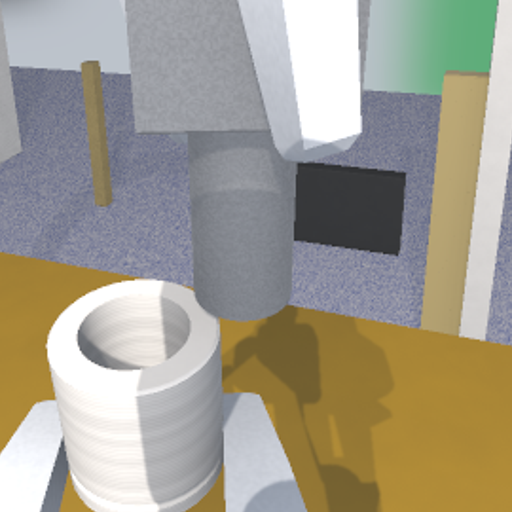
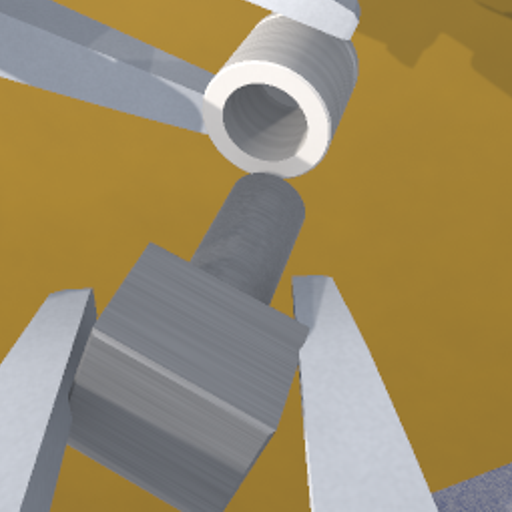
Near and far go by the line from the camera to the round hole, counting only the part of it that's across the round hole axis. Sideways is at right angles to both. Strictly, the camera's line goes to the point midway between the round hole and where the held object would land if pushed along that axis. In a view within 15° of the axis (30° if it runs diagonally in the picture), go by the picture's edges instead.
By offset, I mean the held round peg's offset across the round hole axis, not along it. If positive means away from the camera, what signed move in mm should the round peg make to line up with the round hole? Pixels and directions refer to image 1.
-5.4 mm
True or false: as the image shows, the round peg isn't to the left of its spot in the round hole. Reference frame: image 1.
True
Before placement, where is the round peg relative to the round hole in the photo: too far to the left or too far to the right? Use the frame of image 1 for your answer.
It's too far to the right.
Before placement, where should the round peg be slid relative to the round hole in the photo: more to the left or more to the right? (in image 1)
It should be slid more to the left.
